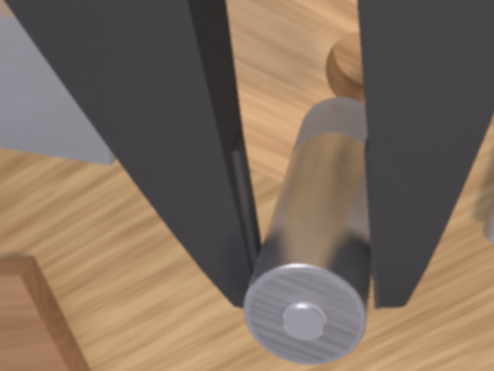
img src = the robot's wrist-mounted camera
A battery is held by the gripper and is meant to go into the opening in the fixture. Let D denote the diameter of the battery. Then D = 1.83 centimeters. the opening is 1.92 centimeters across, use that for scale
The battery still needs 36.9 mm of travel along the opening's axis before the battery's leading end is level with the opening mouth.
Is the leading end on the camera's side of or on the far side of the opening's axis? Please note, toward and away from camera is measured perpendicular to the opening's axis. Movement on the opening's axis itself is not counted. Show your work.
Leading end at (343, 139), opening at (364, 72)
Gap along the axis ≈ 36.9 mm
Pushed straight in, it lands at (356, 77)
Its miss has a component of 7.5 px away from the camera
Scale that way ≈ 4.1 px/mm
Offset = 7.5 / 4.1 = 1.8 mm
=> Far side
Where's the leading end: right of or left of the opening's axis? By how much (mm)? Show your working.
Leading end at (343, 139), opening at (364, 72)
Gap along the axis ≈ 36.9 mm
Pushed straight in, it lands at (356, 77)
Its miss has a component of 7.1 px left
Scale that way ≈ 4.15 px/mm
Offset = 7.1 / 4.15 = 1.7 mm
=> 1.7 mm left
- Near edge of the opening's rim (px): (373, 32)
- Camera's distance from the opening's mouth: 21.2 cm
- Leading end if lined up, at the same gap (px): (352, 133)
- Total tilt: 0°
